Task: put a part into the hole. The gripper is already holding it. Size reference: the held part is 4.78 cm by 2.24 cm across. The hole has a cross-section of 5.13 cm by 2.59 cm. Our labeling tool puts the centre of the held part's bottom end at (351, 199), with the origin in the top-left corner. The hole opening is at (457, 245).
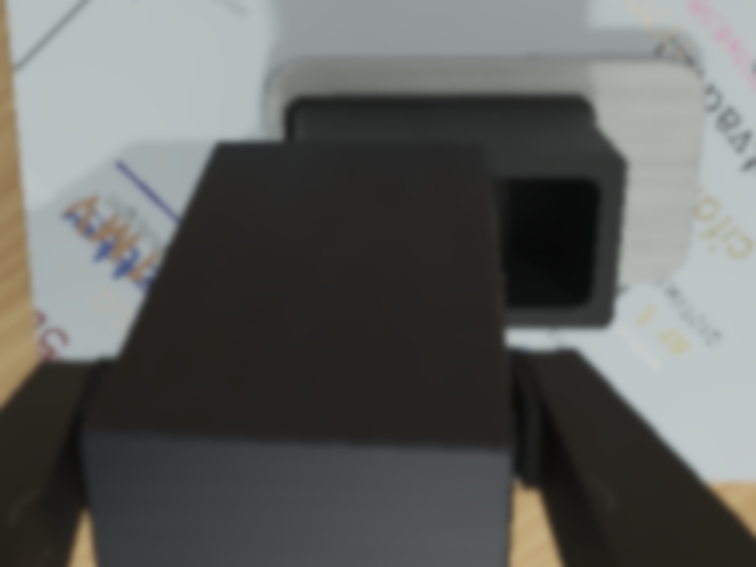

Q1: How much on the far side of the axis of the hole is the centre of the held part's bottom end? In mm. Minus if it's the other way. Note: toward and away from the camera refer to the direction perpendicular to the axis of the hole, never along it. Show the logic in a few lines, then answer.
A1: Tip at (351, 199), hole at (457, 245)
Gap along the axis ≈ 5.5 mm
Pushed straight in, it lands at (349, 189)
Its miss has a component of 79.8 px nearer to the camera
Scale that way ≈ 5.18 px/mm
Offset = 79.8 / 5.18 = 15.4 mm
=> -15.4
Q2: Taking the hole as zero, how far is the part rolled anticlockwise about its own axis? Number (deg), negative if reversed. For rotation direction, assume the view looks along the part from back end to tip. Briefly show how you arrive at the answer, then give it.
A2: Across its tip, its midline runs from (220, 196) to (484, 201)
Matched to the hole, that would run from (220, 194) to (484, 204)
So it's rolled about 1° anticlockwise
=> 1
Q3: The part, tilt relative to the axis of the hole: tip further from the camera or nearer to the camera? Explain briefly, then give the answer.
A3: Tip at (351, 199)
50 mm back along its center line: (325, 346)
If it were straight, that would be at (366, 316)
The difference has a component of 20.7 px further from the camera
At about 6.6 px/mm, that's 20.7 / 6.6 = 3.1 mm
Its back end leans asin(3.1 / 50) = 4° that way, so its tip points nearer to the camera
=> Nearer
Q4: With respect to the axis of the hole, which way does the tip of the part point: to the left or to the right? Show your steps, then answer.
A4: Tip at (351, 199)
50 mm back along its center line: (325, 346)
If it were straight, that would be at (366, 316)
The difference has a component of 47.2 px to the left
At about 7.23 px/mm, that's 47.2 / 7.23 = 6.5 mm
Its back end leans asin(6.5 / 50) = 7° that way, so its tip points to the right
=> Right
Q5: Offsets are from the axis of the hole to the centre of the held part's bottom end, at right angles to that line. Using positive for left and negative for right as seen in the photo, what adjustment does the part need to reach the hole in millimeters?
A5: -16.5 mm
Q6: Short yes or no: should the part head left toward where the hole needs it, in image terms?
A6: No
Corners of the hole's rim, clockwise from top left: (317, 178), (603, 176), (592, 308), (317, 310)
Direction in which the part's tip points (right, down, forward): [0.10, -0.43, 0.90]
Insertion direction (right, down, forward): [-0.01, -0.35, 0.94]
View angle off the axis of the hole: 22 degrees
